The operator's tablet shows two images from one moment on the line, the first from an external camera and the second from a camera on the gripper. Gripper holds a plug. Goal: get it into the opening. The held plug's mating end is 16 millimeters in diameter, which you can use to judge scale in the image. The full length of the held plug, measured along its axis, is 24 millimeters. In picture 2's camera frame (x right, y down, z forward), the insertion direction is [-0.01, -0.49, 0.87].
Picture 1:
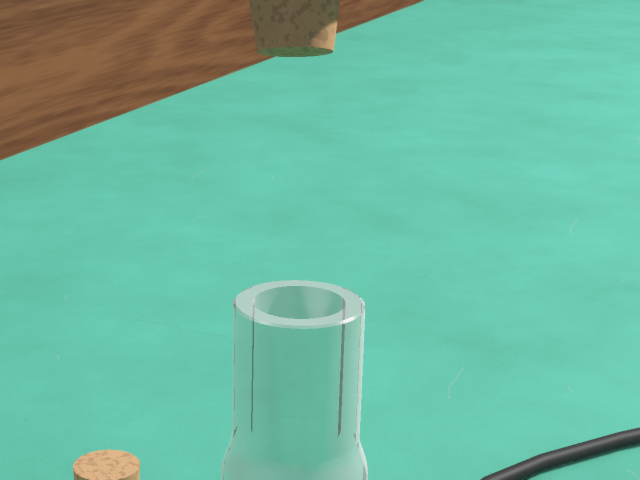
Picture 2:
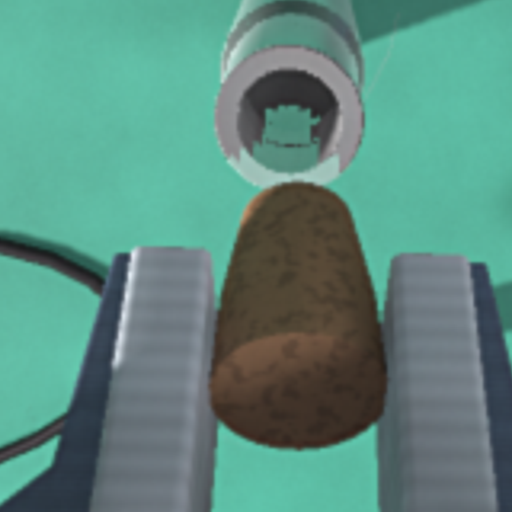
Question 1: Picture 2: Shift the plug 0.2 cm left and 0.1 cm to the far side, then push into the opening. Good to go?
No. Tilt the plug's tail end 2° left and 18° to the near side, pivoting on its tip. Then make that move, and push it straight in.

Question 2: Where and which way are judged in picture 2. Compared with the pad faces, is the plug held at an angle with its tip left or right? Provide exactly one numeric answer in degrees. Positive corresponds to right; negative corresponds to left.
-1

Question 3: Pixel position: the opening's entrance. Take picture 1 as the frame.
[299, 301]

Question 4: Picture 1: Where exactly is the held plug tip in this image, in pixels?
[295, 52]

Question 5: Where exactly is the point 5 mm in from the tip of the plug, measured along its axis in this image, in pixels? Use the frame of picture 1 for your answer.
[295, 21]

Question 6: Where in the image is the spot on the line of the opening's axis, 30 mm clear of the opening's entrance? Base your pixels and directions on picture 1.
[303, 134]

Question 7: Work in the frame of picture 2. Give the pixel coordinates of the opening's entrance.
[289, 122]

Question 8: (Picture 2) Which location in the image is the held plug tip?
[297, 227]

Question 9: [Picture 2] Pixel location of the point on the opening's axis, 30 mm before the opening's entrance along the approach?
[284, 188]

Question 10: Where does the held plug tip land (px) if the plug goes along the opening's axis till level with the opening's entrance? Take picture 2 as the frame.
[301, 119]

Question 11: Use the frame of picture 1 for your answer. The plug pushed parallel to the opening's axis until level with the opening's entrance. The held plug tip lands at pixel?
[289, 302]
